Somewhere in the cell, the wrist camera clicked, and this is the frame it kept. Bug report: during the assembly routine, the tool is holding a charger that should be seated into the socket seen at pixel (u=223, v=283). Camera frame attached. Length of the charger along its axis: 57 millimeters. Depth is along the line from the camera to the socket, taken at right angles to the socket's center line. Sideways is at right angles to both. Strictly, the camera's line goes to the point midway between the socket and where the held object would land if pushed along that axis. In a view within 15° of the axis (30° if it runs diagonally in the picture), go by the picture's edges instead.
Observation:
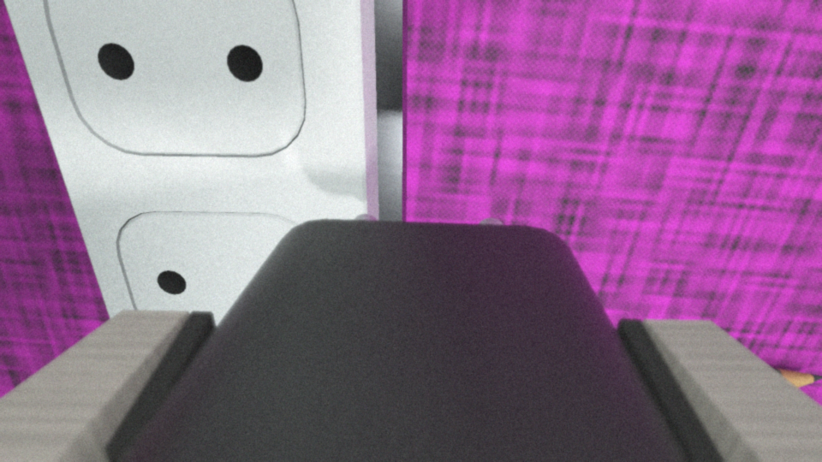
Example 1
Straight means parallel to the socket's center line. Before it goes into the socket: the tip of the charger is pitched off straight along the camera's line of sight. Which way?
Away from the lens
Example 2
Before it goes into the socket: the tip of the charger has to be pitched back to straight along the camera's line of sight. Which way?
Toward the lens
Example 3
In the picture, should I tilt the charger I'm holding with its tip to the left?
Yes
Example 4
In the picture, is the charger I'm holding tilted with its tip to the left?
No
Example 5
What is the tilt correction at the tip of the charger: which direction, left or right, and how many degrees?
Left, 4°
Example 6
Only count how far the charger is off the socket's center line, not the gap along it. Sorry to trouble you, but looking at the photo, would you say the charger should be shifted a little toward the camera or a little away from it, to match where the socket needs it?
away
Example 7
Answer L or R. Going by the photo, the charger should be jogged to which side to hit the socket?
L
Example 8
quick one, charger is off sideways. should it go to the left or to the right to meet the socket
to the left
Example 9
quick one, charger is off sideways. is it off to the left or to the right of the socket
to the right
